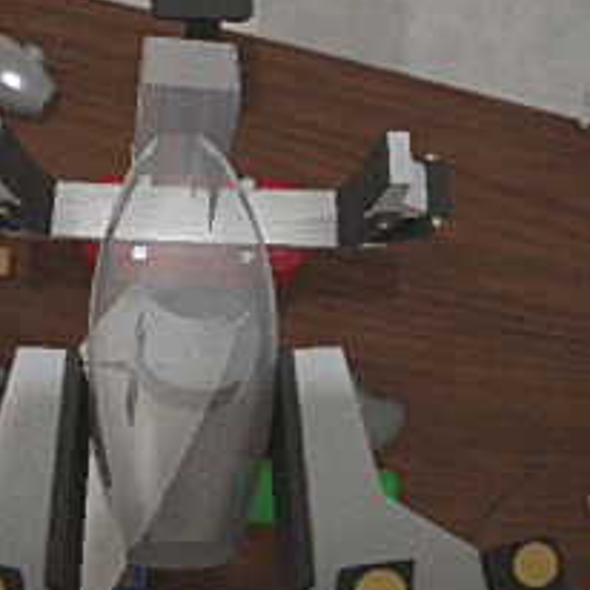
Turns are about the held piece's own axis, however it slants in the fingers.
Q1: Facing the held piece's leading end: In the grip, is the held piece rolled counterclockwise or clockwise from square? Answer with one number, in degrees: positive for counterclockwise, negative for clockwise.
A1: 6
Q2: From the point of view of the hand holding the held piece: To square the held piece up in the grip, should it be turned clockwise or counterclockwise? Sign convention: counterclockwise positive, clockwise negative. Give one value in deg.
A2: 6
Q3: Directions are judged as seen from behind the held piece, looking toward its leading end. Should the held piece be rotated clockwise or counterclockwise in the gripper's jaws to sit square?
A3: Counterclockwise
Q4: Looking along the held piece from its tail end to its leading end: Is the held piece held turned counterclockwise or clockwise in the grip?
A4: Clockwise
